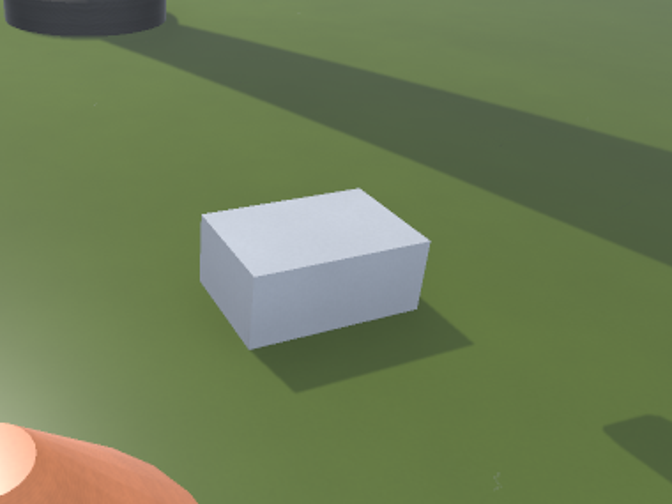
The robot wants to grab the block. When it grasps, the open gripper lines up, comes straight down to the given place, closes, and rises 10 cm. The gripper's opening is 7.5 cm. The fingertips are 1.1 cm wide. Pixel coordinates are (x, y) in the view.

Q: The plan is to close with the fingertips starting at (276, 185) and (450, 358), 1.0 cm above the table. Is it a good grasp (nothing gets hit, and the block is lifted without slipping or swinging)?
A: Yes
